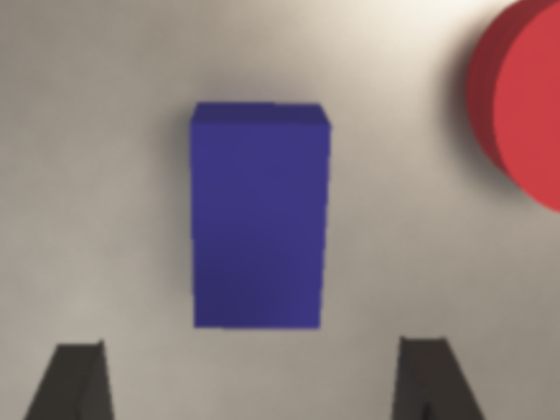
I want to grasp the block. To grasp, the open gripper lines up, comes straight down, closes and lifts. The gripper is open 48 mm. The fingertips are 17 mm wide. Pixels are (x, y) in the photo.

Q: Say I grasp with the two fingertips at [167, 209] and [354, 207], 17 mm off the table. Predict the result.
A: It's held firmly, and lifts cleanly.
